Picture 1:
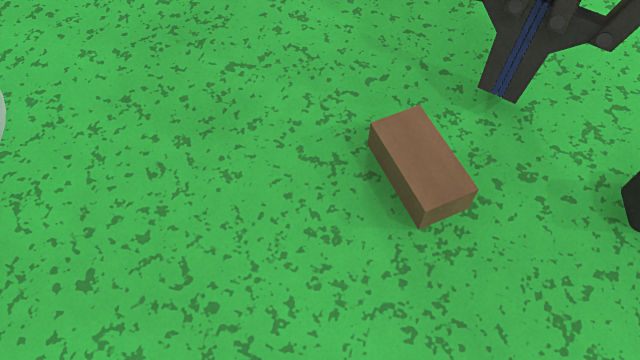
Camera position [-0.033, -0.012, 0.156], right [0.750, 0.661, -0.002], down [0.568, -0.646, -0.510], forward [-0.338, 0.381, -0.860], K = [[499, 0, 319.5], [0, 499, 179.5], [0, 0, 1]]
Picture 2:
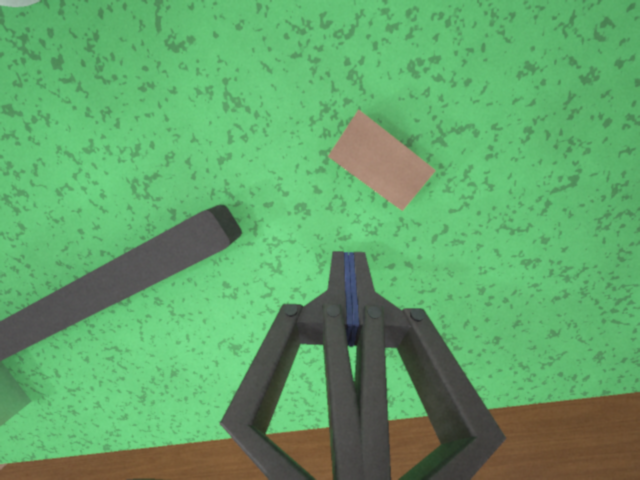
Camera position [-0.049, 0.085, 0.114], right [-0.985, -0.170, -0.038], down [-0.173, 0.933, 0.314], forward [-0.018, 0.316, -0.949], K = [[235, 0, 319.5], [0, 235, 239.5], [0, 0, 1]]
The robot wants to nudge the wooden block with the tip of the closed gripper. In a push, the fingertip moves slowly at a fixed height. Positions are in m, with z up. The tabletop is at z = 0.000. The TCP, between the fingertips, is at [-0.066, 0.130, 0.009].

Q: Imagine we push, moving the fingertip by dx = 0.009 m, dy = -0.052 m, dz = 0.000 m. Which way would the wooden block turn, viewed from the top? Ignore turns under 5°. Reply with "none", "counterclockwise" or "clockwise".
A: clockwise

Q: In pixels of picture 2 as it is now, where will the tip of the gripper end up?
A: [351, 149]

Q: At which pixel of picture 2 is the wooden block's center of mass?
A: [378, 163]

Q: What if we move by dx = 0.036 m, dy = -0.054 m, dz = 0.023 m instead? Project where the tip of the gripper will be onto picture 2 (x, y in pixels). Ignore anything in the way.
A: [276, 125]

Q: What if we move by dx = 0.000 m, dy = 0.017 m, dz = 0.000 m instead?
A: [340, 295]
